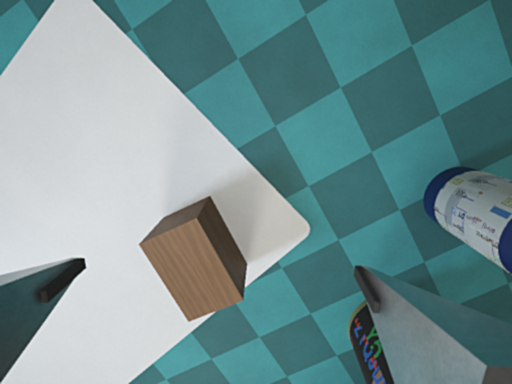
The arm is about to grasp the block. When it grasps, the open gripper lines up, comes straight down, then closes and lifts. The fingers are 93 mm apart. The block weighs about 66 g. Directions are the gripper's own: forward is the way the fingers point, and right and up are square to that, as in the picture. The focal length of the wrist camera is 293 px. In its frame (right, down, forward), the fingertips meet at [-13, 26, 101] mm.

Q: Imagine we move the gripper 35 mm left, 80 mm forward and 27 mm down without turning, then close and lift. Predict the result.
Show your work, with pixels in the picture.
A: Open fingertips: [112, 234] and [257, 238]
Their height above the table: 33 mm
Way in: clear.
The fingers overlap it by 11 mm from their tips.
Width at the pads: 45 mm
Once gripped, the pads press on it about 10° from head-on.
Weight: about 66 g
Center of mass: [199, 255], 22 mm horizontally from the middle of where it's gripped
The pads can hold that.
Answer: It's held firmly, and lifts cleanly.

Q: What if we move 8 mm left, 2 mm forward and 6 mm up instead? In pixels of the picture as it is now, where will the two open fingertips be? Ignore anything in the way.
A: [66, 243] and [331, 250]
